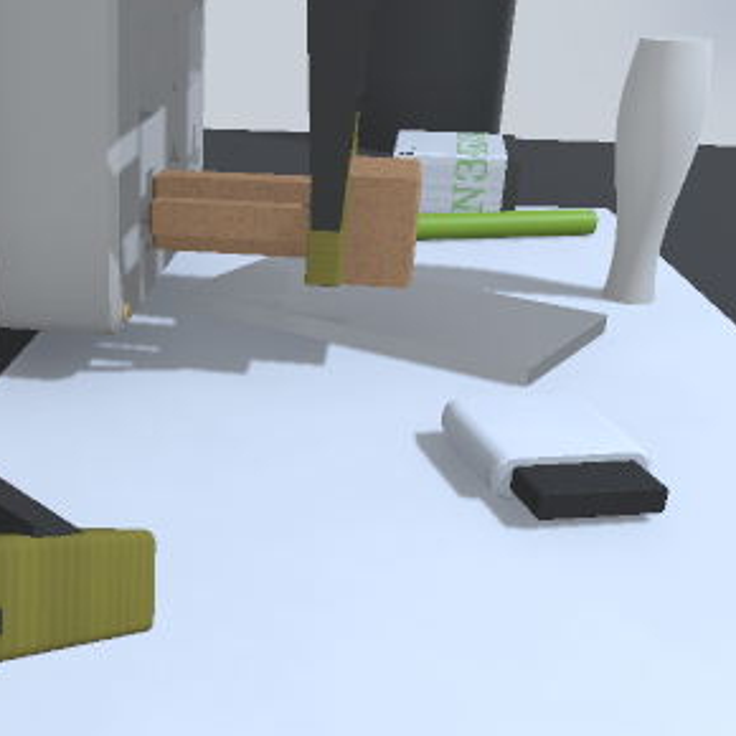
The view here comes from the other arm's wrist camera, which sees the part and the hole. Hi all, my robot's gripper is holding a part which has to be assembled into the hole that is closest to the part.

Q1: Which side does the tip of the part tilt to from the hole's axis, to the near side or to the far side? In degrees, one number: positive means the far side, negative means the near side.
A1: 0

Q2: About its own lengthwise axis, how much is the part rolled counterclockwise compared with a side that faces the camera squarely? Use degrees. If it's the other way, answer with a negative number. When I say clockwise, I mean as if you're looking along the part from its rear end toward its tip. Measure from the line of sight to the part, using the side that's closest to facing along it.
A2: 13

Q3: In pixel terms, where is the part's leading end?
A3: (154, 209)

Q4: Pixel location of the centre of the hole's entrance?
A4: (149, 209)

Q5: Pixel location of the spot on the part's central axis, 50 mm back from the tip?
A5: (365, 219)

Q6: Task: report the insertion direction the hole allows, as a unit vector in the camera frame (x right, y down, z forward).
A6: [-0.98, -0.09, 0.17]

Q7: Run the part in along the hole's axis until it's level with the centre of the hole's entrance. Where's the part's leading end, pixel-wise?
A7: (149, 209)

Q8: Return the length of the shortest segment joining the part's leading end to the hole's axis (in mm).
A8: 0.2 mm
